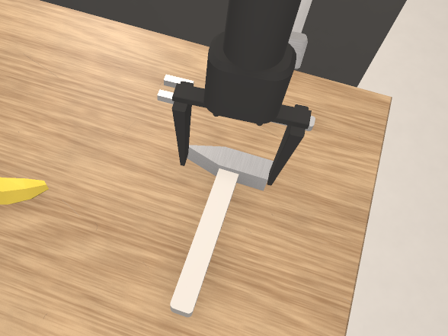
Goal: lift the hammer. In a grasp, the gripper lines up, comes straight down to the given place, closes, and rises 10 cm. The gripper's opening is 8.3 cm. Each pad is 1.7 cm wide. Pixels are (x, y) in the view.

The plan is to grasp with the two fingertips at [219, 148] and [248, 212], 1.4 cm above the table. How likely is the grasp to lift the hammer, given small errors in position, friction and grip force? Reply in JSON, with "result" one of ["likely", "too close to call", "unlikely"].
{"result": "too close to call"}
